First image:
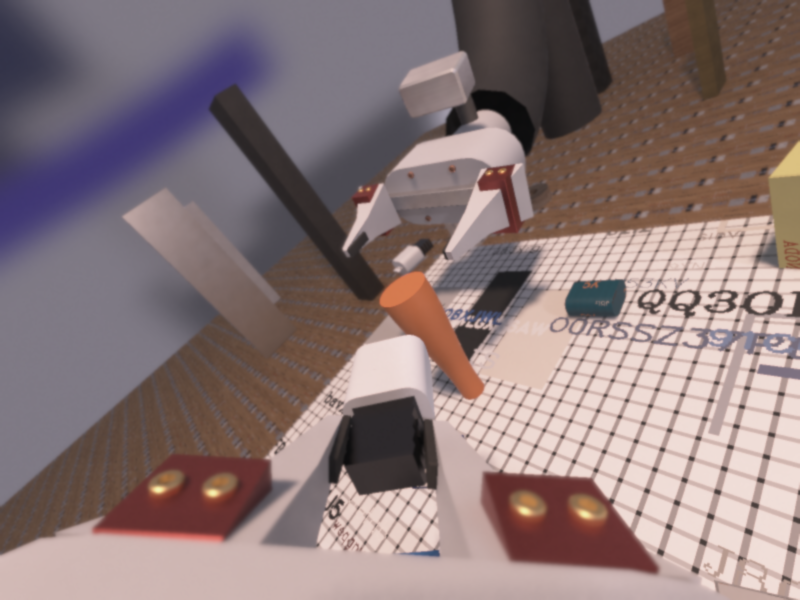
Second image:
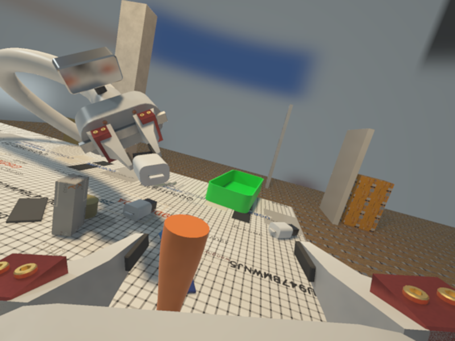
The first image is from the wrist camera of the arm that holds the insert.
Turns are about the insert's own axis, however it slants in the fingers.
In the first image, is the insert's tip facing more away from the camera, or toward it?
Away
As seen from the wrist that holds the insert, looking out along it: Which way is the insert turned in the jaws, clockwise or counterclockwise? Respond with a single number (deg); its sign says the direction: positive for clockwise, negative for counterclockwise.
-18
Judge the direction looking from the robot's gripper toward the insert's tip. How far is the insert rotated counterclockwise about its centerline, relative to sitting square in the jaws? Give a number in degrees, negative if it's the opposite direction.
18
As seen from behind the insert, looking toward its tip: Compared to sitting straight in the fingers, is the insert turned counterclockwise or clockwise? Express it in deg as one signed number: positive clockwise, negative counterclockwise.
-18
